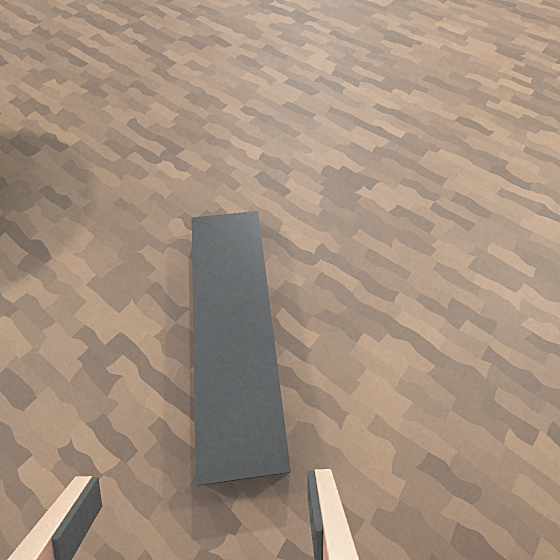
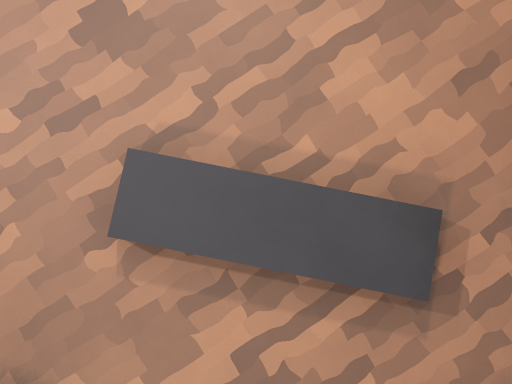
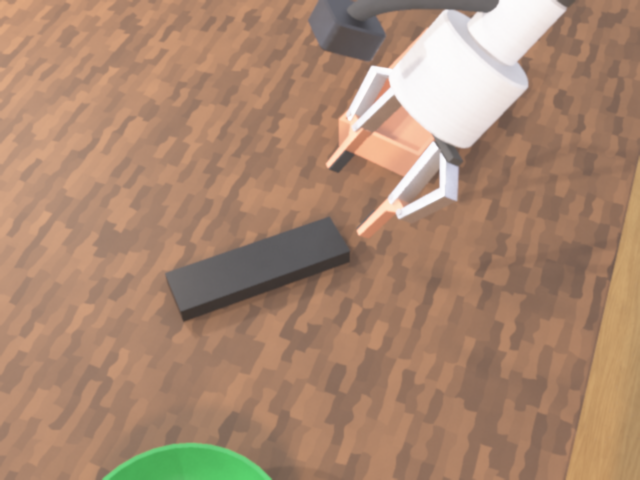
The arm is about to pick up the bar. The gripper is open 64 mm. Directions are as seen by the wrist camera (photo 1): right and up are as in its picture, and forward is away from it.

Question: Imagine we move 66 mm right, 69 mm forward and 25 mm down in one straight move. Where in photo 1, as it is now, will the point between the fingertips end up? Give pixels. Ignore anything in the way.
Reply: (366, 460)

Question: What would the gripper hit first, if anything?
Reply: The bar
